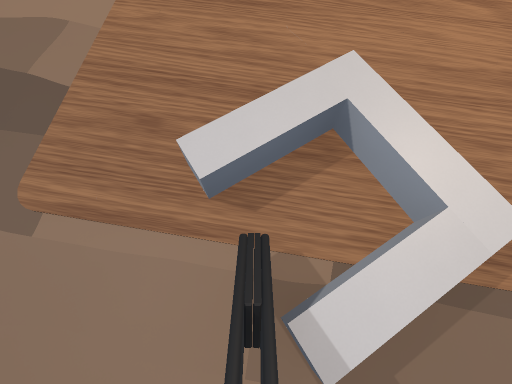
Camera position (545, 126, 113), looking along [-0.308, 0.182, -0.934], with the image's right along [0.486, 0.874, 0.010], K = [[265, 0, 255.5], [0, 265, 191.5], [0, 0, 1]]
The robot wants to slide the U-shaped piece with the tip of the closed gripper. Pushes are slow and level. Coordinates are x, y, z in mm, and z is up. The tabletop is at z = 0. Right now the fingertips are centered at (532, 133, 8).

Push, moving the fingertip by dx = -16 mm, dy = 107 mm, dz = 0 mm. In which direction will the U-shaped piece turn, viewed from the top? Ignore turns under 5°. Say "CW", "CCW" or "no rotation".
no rotation

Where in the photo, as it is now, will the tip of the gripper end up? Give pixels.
(432, 112)

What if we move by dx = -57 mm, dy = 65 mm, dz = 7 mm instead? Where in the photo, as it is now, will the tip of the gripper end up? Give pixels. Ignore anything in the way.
(315, 76)

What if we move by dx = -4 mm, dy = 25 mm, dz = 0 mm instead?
(301, 213)
